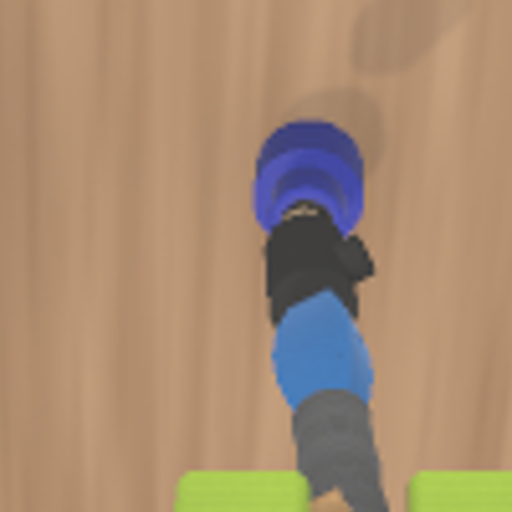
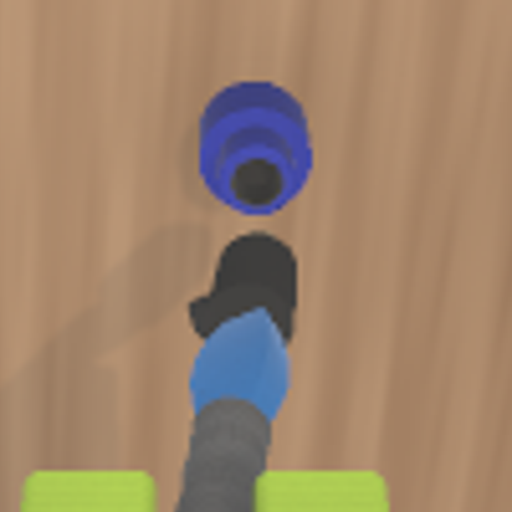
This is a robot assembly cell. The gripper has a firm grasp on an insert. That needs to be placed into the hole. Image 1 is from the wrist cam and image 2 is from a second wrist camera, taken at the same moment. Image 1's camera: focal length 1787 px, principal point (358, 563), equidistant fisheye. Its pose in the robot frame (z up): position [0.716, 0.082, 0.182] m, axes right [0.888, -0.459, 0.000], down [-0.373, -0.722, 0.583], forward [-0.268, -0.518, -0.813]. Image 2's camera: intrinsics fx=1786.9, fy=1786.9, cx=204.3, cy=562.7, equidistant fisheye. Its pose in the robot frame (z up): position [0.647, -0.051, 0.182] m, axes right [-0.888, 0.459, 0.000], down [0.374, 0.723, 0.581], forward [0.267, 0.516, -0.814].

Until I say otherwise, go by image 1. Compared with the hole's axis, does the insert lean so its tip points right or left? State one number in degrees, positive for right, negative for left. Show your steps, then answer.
Tip at (301, 227)
30 mm back along its center line: (325, 384)
If it were straight, that would be at (291, 378)
The difference has a component of 34.2 px right
At about 11.99 px/mm, that's 34.2 / 11.99 = 2.9 mm
Its back end leans asin(2.9 / 30) = 6° that way, so its tip points left
So: -6
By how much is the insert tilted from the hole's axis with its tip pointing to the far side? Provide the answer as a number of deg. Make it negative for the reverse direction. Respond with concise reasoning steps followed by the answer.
If it were straight, the insert would be seen about 25° from end-on
It's seen about 26° from end-on
Its back end leans 26 - 25 = 1° to the far side, so its tip points to the near side
So: -1
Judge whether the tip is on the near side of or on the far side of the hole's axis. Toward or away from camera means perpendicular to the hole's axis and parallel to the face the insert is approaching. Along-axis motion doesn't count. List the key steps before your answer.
Image 1: tip at (301, 227), hole at (306, 223)
Image 2: tip at (261, 248), hole at (257, 182)
Let g be the gap along the axis, d the offset away from image 1's camera, and s the offset to the right in image 1
s ≈ -0.5 mm
In image 1 it looks 0.4 mm out along the axis: 0.42 g + 0.91 d = 0.4
In image 2 it looks 6.5 mm out along the axis: 0.4 g - 0.91 d - 0.13 s = 6.5
Solving: g = 8.3 mm, d = -3.4 mm
So: Near side
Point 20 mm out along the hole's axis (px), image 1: (301, 313)
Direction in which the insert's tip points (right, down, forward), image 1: [-0.09, -0.60, 0.80]
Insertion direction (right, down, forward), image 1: [0.00, -0.58, 0.81]
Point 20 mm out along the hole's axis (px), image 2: (262, 268)
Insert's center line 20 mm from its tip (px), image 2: (246, 341)
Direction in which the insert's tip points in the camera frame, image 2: [0.09, -0.56, 0.82]
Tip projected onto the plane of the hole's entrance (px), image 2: (259, 213)
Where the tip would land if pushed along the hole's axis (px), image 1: (303, 192)
